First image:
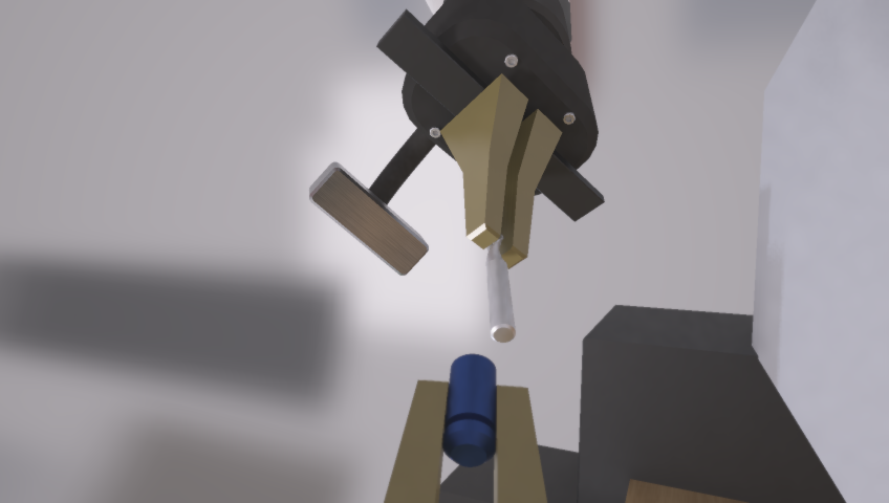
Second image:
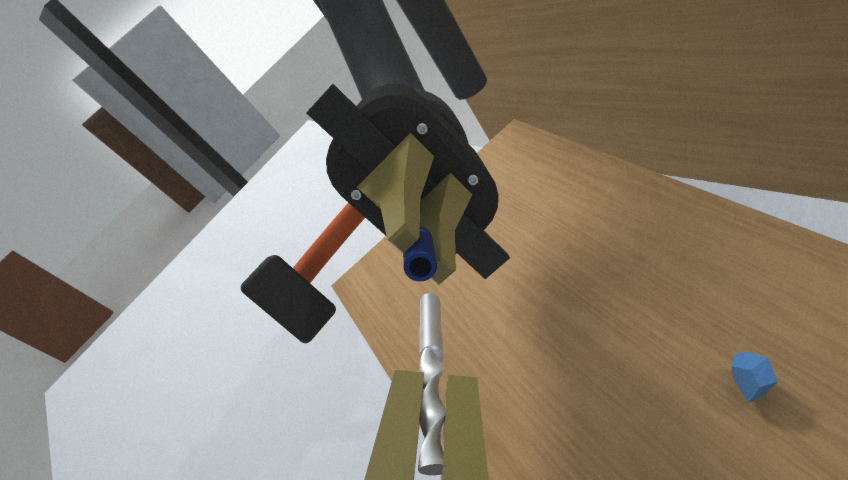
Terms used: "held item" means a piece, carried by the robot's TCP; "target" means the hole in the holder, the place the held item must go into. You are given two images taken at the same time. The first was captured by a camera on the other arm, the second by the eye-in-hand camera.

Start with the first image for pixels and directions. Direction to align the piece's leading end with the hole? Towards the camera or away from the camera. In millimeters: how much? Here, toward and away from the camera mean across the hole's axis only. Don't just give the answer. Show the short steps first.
The first image: leading end at (503, 335), hole at (473, 369)
The second image: leading end at (430, 301), hole at (420, 267)
Let g be the gap along the axis, d the offset away from the first image's camera, and s the offset to the right in the first image
s ≈ 7.0 mm
In the first image it looks 8.8 mm out along the axis: 0.7 g - 0.71 d + 0.03 s = 8.8
In the second image it looks 2.0 mm across the axis (right is positive): 0.79 d + 0.61 s = 2.0
Solving: g = 9.4 mm, d = -2.9 mm
So: Away, 2.9 mm
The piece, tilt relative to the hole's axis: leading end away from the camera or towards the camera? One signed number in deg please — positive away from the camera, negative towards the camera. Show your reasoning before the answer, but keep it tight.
Leading end at (503, 335)
30 mm back along its center line: (496, 266)
If it were straight, that would be at (502, 268)
The difference has a component of 1.2 px towards the camera
At about 2.83 px/mm, that's 1.2 / 2.83 = 0.4 mm
Its back end leans asin(0.4 / 30) = 1° that way, so its leading end points away from the camera
So: 1
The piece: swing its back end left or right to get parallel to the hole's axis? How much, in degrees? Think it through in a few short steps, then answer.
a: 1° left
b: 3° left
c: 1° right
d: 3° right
Leading end at (503, 335)
30 mm back along its center line: (496, 266)
If it were straight, that would be at (502, 268)
The difference has a component of 5.7 px left
At about 3.41 px/mm, that's 5.7 / 3.41 = 1.7 mm
Its back end leans asin(1.7 / 30) = 3° that way, so its leading end points right
So: d
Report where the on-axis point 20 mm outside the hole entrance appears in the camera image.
(476, 316)
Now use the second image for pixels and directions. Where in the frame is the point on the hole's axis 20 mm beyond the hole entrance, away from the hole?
(423, 298)
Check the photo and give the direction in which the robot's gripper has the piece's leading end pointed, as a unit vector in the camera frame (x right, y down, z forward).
[0.00, -0.37, 0.93]
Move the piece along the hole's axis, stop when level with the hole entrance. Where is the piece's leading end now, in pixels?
(428, 286)
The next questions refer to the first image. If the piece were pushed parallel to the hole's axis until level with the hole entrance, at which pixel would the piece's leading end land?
(503, 361)
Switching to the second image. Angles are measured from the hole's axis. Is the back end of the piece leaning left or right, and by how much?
Left, 3°
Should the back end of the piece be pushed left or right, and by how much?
Right, 3°
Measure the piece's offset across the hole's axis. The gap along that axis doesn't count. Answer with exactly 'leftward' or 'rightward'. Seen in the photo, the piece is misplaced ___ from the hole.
rightward
